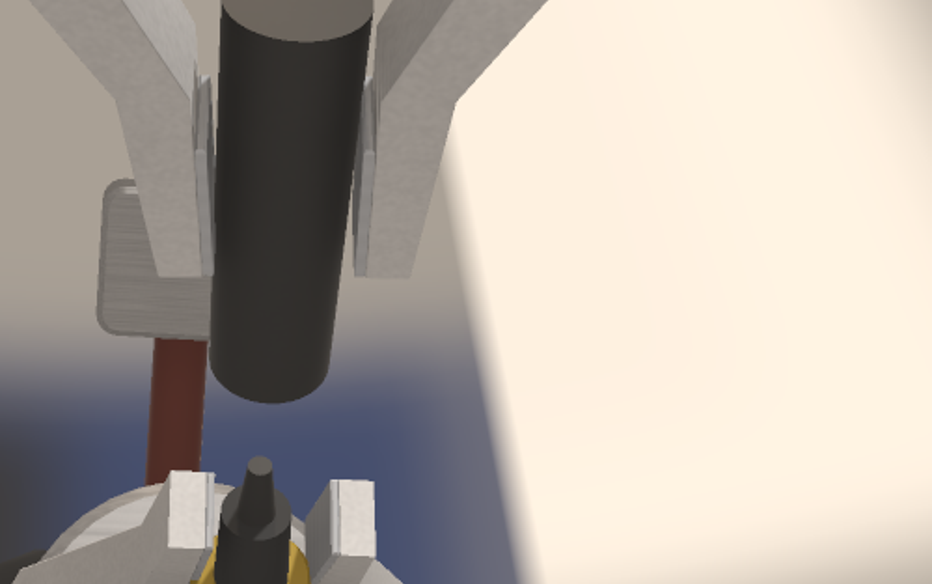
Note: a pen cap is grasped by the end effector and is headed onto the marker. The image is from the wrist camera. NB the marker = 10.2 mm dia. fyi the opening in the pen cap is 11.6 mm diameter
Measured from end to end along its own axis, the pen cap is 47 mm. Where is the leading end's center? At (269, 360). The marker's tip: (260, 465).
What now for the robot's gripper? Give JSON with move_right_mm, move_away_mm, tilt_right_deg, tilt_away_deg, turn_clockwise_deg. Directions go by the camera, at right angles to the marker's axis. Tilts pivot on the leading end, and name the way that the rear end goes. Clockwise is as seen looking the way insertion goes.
{"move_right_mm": 0.0, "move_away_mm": 0.3, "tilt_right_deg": 0, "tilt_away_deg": 0, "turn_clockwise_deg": 0}
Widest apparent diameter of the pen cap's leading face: 120 px
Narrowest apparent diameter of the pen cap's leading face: 87 px
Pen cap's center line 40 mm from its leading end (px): (292, 65)
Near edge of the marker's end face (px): (259, 475)
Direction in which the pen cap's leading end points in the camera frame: [-0.05, 0.71, 0.70]
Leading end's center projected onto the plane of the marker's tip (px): (260, 467)
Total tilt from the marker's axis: 0°
